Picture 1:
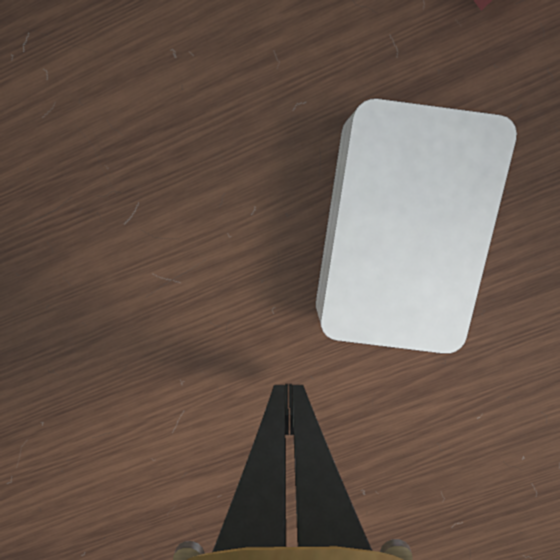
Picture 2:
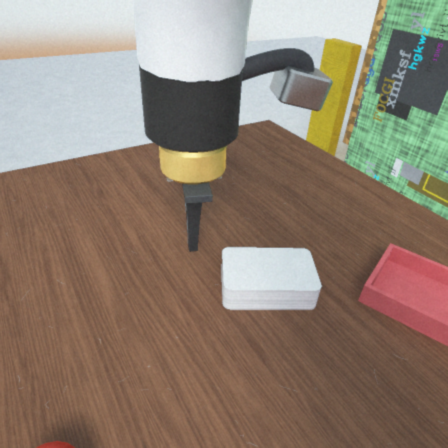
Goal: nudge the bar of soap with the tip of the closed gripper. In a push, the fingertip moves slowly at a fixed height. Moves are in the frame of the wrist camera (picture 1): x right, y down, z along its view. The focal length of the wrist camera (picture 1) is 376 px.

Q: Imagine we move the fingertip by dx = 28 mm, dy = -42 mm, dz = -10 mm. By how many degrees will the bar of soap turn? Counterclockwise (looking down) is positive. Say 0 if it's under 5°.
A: 0
